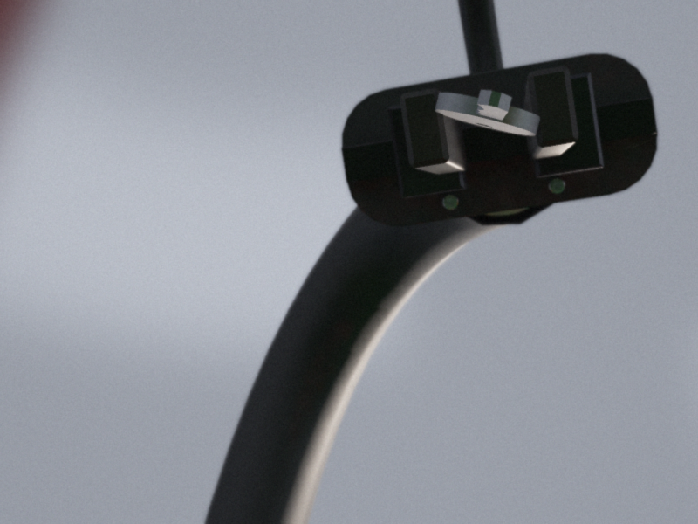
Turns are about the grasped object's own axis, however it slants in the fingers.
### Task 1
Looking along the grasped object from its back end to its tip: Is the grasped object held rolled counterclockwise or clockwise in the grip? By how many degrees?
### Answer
Counterclockwise, 23°
